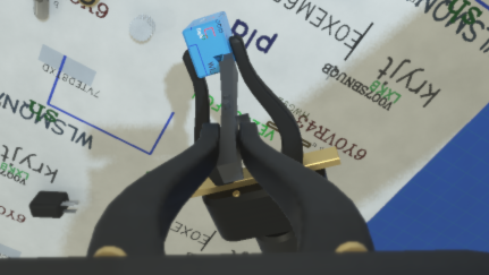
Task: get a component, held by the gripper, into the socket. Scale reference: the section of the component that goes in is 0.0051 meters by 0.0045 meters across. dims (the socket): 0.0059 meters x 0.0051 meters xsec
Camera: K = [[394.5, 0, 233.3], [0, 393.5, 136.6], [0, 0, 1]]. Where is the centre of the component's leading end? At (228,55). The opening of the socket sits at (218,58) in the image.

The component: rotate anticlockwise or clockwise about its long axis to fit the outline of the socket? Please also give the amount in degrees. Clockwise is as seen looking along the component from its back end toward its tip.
Hard to tell from this view: probably between 12° clockwise and 16° anticlockwise. A closer look or another angle would help.
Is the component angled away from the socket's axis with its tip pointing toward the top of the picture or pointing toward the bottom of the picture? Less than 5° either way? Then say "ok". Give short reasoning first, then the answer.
Tip at (228,55)
50 mm back along its center line: (229,115)
If it were straight, that would be at (217,87)
The difference has a component of 30.0 px toward the bottom of the picture
At about 2.37 px/mm, that's 30.0 / 2.37 = 12.7 mm
Its back end leans asin(12.7 / 50) = 15° that way, so its tip points toward the top of the picture
Final answer: Up
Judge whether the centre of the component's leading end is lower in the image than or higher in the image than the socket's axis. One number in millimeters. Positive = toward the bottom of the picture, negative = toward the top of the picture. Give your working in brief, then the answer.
Tip at (228,55), socket at (218,58)
Gap along the axis ≈ 10.7 mm
Pushed straight in, it lands at (230,50)
Its miss has a component of 7.7 px toward the top of the picture
Scale that way ≈ 1.87 px/mm
Offset = 7.7 / 1.87 = 4.1 mm
Final answer: -4.1
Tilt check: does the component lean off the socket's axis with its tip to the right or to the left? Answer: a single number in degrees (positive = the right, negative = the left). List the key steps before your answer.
Tip at (228,55)
50 mm back along its center line: (229,115)
If it were straight, that would be at (217,87)
The difference has a component of 11.3 px to the right
At about 2.51 px/mm, that's 11.3 / 2.51 = 4.5 mm
Its back end leans asin(4.5 / 50) = 5° that way, so its tip points to the left
Final answer: -5
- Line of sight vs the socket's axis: 16°
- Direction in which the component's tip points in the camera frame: [-0.02, -0.65, 0.76]
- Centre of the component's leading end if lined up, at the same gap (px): (216,63)
